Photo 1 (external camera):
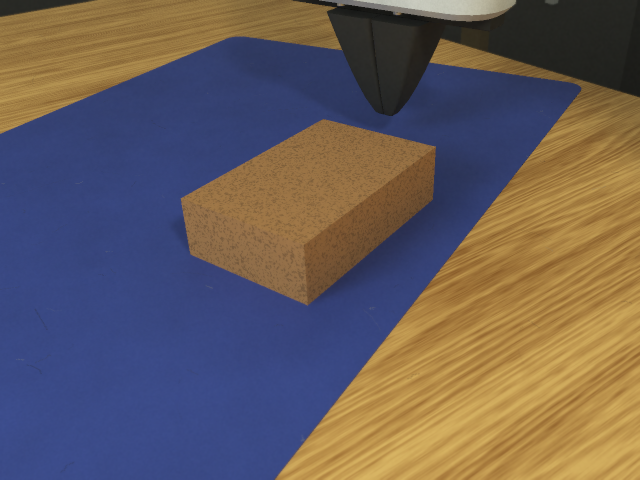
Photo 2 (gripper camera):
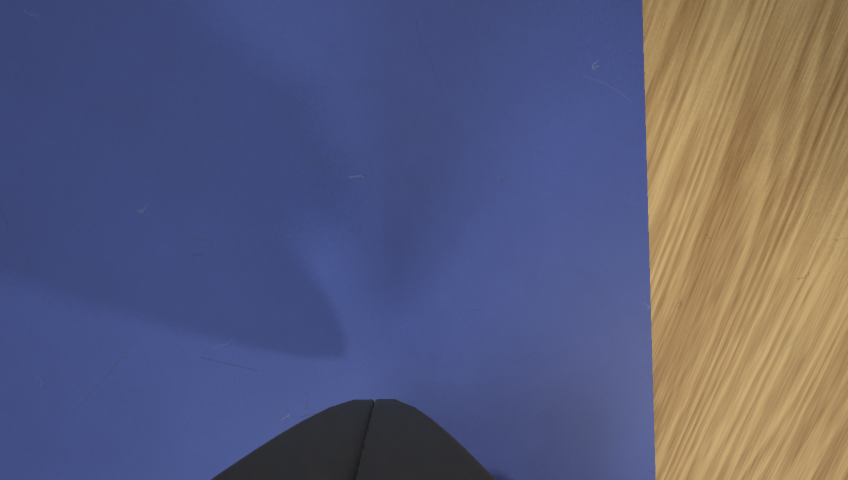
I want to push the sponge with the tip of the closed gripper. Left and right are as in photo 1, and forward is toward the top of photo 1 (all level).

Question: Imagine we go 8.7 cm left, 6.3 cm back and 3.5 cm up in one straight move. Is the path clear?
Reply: Yes
